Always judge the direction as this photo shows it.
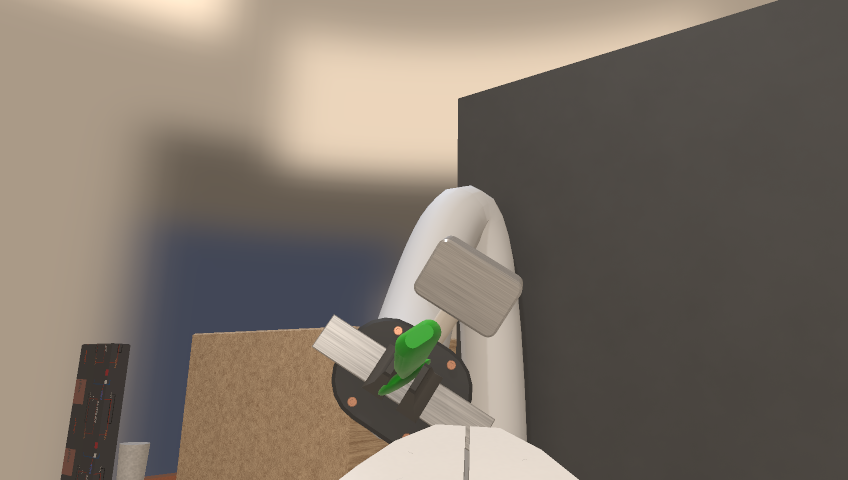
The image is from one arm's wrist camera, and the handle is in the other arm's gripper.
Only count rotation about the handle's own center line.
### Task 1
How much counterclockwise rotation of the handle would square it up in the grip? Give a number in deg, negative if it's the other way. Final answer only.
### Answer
25
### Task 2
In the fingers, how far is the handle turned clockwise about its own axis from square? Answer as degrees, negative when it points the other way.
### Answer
25
